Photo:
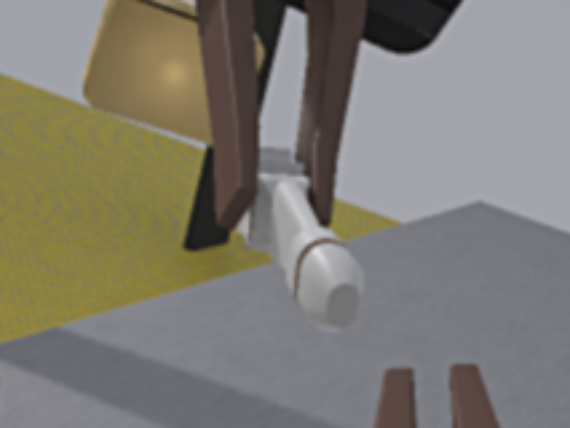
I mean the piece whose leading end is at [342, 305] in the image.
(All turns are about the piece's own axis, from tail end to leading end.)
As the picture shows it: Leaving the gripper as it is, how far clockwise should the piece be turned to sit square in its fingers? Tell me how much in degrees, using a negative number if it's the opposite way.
16.8

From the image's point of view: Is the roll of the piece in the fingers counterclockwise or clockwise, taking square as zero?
counterclockwise

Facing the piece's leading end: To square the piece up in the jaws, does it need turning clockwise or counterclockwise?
clockwise
